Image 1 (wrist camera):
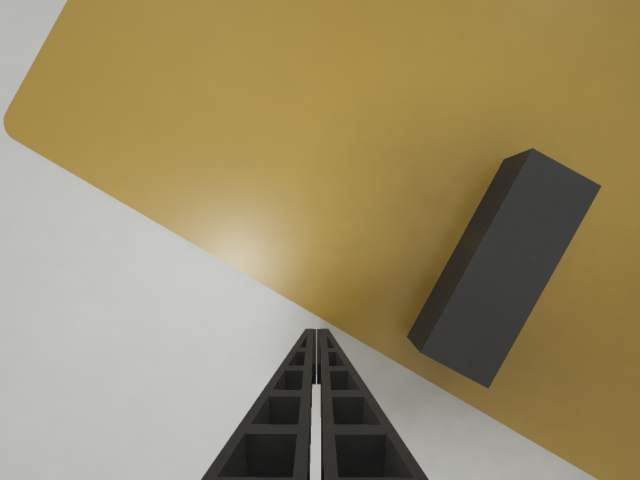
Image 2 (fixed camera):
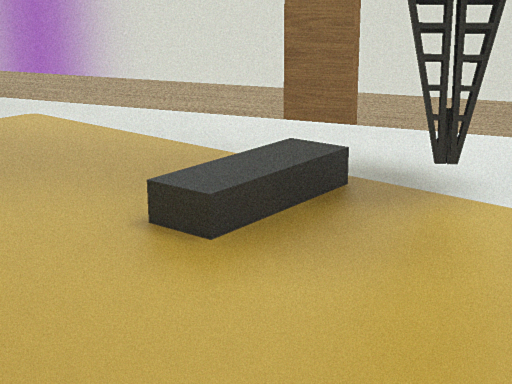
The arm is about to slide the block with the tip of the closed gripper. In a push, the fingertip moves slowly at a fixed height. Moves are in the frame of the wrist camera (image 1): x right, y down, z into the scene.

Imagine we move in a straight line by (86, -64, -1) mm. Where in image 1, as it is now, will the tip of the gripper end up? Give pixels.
(533, 177)

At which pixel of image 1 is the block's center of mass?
(496, 267)

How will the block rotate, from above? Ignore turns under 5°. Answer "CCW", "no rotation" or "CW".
CW
